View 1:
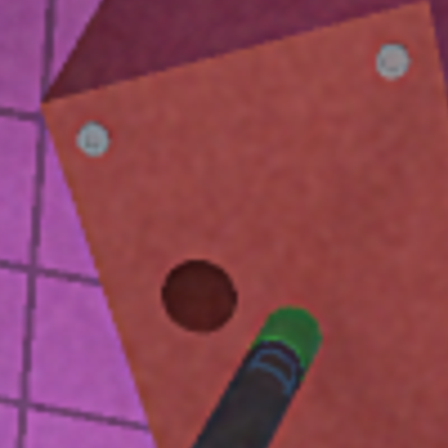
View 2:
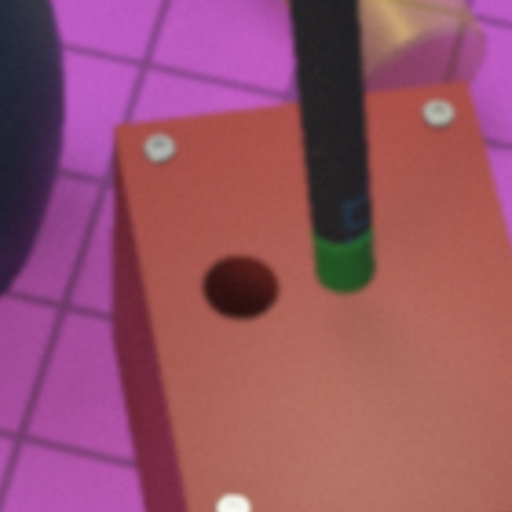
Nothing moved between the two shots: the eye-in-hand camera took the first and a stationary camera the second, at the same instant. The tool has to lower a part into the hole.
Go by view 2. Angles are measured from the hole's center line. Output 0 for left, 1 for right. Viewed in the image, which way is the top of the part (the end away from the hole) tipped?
0
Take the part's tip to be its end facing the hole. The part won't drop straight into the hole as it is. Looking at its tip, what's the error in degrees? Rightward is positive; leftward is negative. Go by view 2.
+8°
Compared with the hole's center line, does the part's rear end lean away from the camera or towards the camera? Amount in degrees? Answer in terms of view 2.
away, 1°
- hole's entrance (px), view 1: [199, 296]
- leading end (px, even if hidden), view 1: [293, 332]
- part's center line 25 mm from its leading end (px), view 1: [247, 416]
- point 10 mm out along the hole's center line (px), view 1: [189, 328]
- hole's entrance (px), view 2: [240, 287]
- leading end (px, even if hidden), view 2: [345, 273]
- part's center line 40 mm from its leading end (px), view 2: [329, 72]
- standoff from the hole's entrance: 7.3 mm
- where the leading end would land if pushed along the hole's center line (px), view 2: [341, 304]
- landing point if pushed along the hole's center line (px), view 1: [298, 308]
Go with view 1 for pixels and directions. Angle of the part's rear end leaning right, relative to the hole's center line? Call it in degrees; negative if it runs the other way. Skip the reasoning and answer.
-8
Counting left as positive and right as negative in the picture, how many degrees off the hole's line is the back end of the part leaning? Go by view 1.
8°
